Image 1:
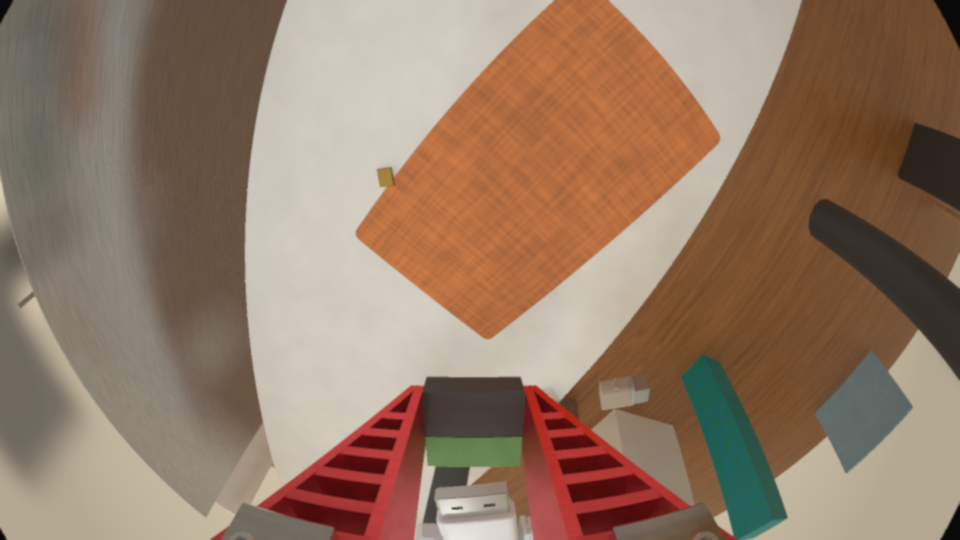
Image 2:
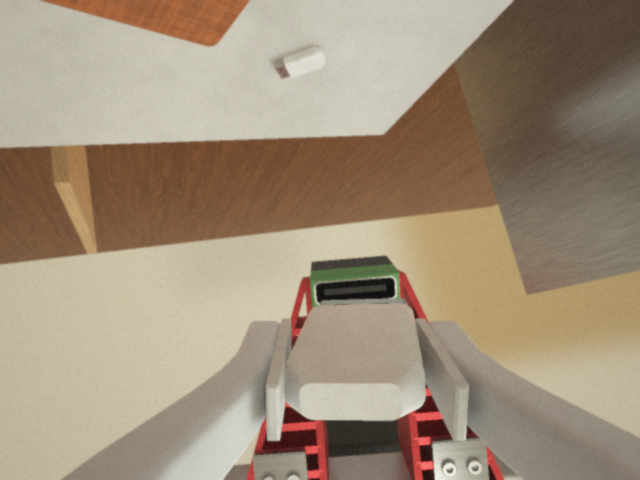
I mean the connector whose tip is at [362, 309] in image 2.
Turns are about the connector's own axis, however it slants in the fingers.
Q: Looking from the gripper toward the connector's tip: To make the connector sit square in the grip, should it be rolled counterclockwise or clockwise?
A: Clockwise
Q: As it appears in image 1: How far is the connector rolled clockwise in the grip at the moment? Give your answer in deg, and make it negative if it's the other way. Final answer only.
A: 4
